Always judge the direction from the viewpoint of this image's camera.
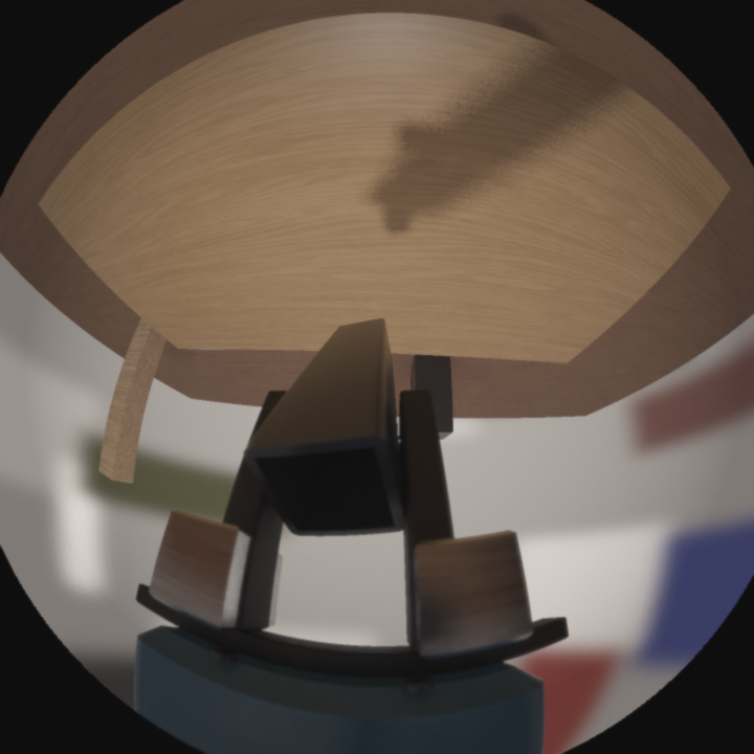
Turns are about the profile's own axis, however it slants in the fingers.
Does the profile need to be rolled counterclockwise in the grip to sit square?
No
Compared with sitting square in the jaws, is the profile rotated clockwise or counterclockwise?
Counterclockwise
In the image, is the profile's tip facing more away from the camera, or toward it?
Away
